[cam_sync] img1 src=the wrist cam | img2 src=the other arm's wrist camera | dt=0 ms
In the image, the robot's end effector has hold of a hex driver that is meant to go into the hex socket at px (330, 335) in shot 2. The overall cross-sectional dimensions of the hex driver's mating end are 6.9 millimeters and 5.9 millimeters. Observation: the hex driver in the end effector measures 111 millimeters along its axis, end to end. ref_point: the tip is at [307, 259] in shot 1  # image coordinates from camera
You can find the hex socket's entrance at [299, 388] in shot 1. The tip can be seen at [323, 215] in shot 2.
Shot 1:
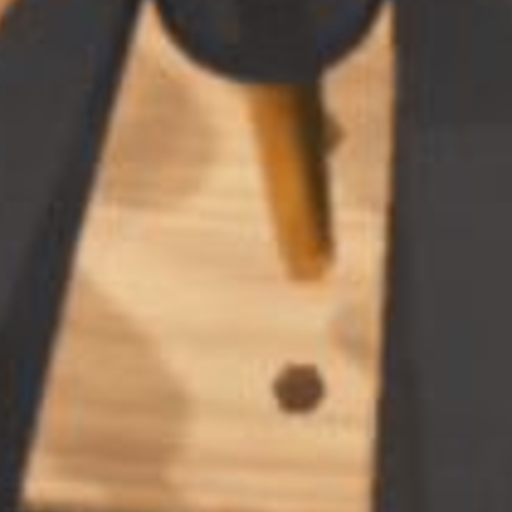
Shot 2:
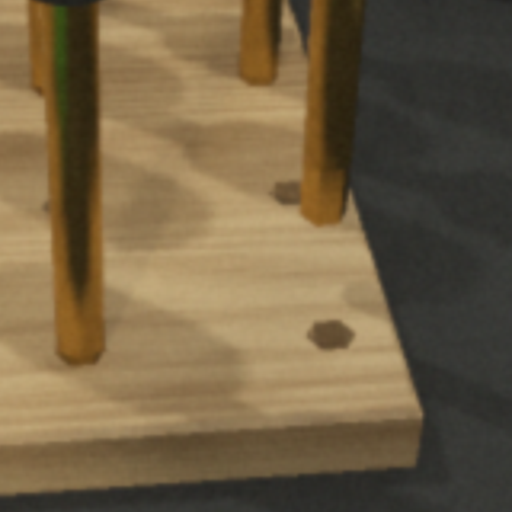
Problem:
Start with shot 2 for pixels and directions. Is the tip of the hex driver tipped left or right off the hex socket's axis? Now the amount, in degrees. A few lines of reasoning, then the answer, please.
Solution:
Tip at [323, 215]
30 mm back along its center line: [336, 28]
If it were straight, that would be at [340, 24]
The difference has a component of 3.0 px left
At about 7.81 px/mm, that's 3.0 / 7.81 = 0.4 mm
Its upper end leans asin(0.4 / 30) = 1° that way, so its tip points right
Answer: 1° right
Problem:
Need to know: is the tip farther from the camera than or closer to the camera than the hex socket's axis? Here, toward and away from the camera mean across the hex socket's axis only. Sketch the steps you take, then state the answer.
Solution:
Shot 2: tip at [323, 215], hex socket at [330, 335]
Shot 1: tip at [307, 259], hex socket at [299, 388]
Let g be the gap along the axis, d the offset away from shot 2's camera, and s the offset to the right in shot 2
s ≈ -2.6 mm
In shot 2 it looks 16.7 mm out along the axis: 0.77 g + 0.63 d = 16.7
In shot 1 it looks 15.0 mm out along the axis: 0.24 g + 0.89 d - 0.39 s = 15.0
Solving: g = 11.3 mm, d = 12.7 mm
Answer: Farther
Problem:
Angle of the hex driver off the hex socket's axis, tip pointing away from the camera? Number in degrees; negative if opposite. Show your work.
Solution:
Tip at [323, 215]
30 mm back along its center line: [336, 28]
If it were straight, that would be at [340, 24]
The difference has a component of 4.1 px closer to the camera
At about 3.93 px/mm, that's 4.1 / 3.93 = 1.0 mm
Its upper end leans asin(1.0 / 30) = 2° that way, so its tip points farther from the camera
Answer: 2
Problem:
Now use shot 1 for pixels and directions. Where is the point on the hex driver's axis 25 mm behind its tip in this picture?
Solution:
[297, 184]
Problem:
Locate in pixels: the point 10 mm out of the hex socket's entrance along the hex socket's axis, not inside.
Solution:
[296, 368]
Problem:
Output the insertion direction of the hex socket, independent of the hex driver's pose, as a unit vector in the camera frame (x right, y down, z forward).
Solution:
[0.01, 0.55, 0.83]
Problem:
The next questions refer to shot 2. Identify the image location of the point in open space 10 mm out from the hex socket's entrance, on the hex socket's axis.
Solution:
[336, 278]
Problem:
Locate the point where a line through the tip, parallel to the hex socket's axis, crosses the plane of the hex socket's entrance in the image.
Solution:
[317, 278]
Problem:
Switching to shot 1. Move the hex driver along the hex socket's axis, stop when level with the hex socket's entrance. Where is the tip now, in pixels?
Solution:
[309, 289]
